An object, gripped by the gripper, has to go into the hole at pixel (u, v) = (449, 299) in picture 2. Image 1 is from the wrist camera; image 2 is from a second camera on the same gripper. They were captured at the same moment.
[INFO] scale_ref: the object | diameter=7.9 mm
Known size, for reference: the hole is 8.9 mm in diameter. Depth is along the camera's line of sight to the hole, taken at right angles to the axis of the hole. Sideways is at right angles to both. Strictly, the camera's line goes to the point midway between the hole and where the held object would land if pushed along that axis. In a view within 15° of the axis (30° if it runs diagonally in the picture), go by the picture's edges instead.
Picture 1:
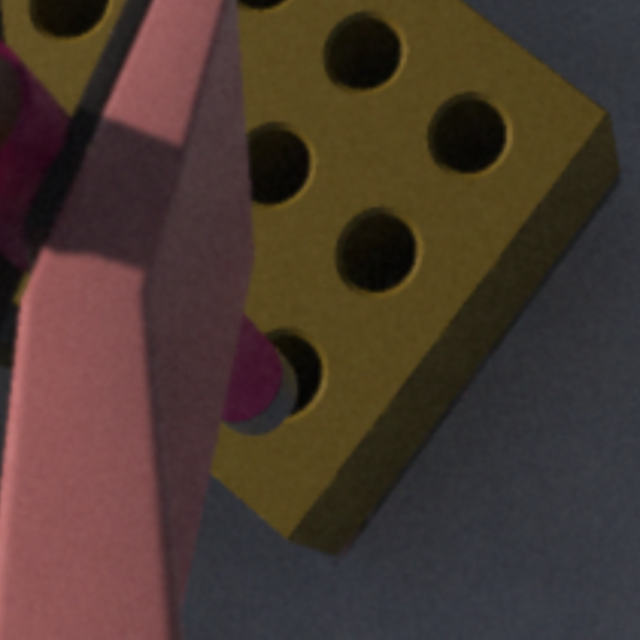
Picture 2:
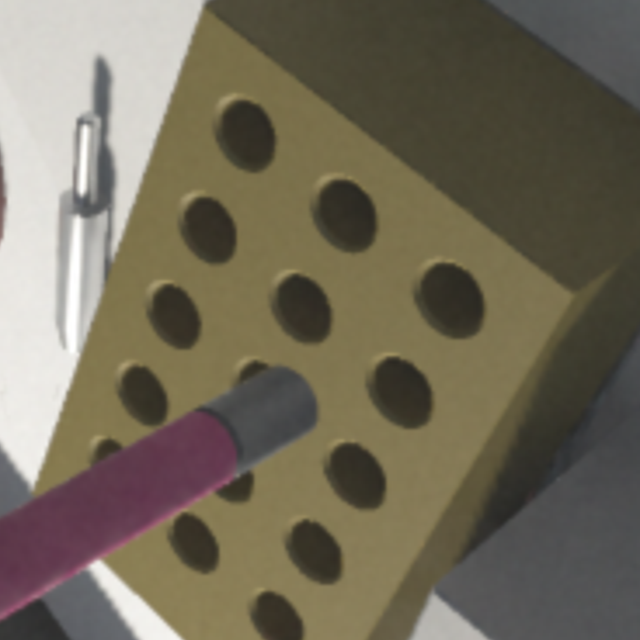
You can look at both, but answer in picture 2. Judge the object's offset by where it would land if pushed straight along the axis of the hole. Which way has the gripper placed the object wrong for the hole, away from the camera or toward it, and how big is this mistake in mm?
Toward the camera, 6.9 mm.
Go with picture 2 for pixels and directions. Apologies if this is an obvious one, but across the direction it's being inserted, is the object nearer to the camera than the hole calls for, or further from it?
nearer
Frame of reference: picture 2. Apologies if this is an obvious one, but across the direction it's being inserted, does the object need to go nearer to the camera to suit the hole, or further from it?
further
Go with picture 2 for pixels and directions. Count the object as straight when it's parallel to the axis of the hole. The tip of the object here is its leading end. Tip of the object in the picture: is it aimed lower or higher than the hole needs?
lower
